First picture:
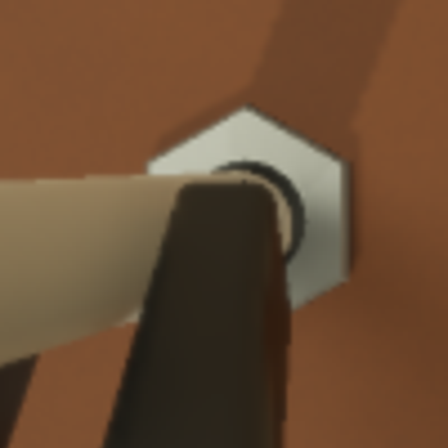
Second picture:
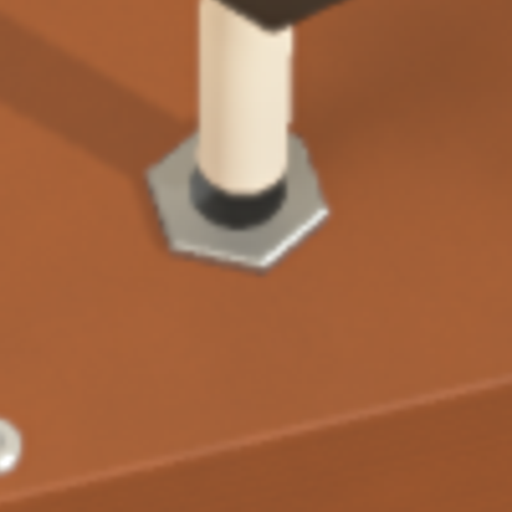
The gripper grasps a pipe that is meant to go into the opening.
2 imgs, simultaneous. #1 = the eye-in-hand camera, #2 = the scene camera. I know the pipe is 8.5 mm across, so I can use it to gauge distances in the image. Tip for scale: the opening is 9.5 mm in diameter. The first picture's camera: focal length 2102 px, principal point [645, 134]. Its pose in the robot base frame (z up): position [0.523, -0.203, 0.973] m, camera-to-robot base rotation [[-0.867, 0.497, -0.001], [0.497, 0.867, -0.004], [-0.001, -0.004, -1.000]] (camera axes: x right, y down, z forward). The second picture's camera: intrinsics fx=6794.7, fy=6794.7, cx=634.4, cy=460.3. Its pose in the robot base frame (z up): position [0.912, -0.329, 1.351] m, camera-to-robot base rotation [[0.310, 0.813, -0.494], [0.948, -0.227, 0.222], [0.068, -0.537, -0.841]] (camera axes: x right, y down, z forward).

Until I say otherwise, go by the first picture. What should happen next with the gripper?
It's lined up and straight, so slide it straight in.
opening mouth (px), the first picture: [245, 220]
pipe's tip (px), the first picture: [235, 227]
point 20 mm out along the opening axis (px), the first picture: [189, 231]
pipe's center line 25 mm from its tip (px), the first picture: [159, 241]
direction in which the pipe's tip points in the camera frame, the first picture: [0.00, 0.01, 1.00]
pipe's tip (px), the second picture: [242, 156]
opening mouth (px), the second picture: [237, 189]
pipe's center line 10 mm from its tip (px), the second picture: [244, 95]
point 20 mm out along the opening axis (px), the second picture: [241, 68]
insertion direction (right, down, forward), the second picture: [-0.07, 0.54, 0.84]
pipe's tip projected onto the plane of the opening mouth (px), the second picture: [241, 187]
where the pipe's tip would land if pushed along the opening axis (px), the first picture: [248, 224]
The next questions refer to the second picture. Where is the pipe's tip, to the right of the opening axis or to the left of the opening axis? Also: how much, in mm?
0 mm
